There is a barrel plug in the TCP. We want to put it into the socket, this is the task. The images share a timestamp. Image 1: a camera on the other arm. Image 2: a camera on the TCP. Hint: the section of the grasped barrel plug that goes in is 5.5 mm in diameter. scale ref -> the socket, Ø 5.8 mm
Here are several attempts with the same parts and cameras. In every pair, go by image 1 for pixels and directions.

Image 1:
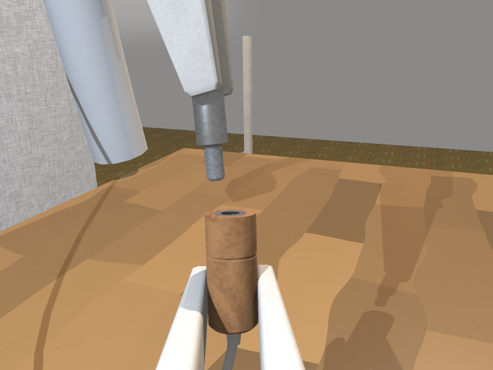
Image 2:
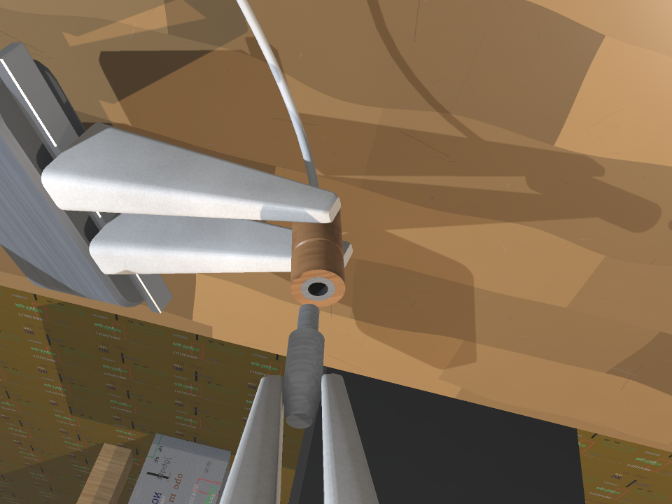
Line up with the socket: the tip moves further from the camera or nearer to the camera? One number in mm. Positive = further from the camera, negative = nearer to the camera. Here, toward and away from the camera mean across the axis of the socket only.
1.4

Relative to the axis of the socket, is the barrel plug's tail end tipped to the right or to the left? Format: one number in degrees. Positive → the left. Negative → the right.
4

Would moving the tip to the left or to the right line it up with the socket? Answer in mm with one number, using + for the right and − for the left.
4.0
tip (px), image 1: (216, 180)
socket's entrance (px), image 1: (230, 213)
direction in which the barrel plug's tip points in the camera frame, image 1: [0.09, 0.98, 0.17]

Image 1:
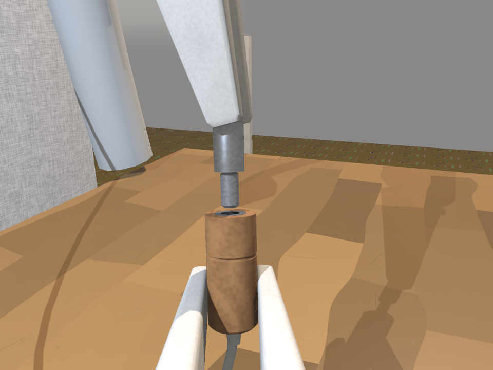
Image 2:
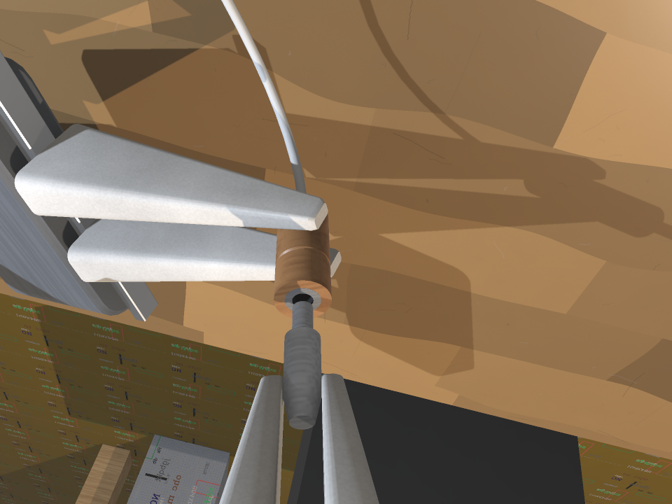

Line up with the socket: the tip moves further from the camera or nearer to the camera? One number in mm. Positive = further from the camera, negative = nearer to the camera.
0.0

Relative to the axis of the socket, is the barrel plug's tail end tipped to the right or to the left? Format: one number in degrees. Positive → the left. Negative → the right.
0

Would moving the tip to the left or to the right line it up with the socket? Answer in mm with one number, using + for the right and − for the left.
0.0
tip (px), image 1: (230, 207)
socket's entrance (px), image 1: (230, 213)
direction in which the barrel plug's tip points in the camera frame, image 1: [0.02, 0.99, 0.11]

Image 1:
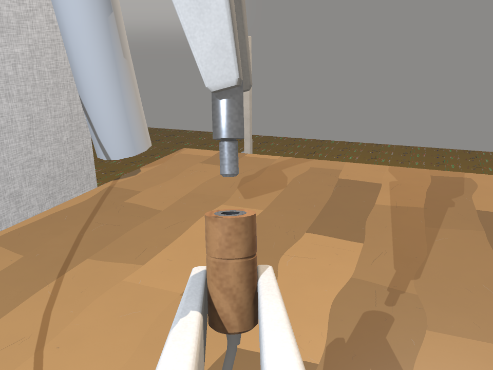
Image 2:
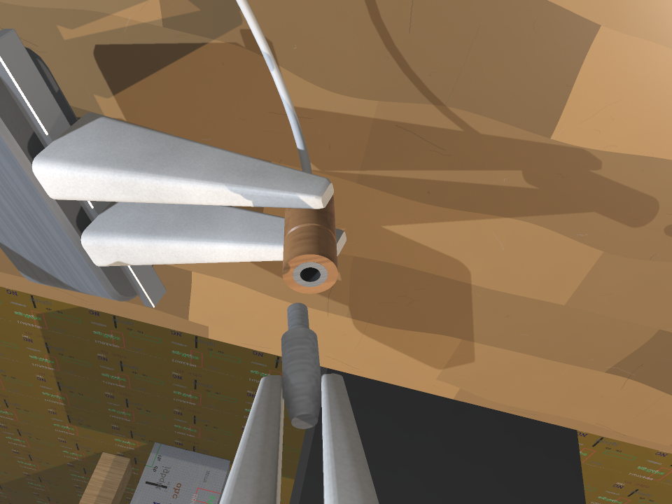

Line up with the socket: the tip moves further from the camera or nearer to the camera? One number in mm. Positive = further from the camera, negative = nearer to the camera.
3.7

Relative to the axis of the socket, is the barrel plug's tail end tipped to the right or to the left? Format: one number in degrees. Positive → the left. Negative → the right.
0

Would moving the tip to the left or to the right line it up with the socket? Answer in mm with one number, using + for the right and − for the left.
0.0
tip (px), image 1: (229, 176)
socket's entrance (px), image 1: (230, 213)
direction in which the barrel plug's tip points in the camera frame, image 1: [0.02, 1.00, 0.05]
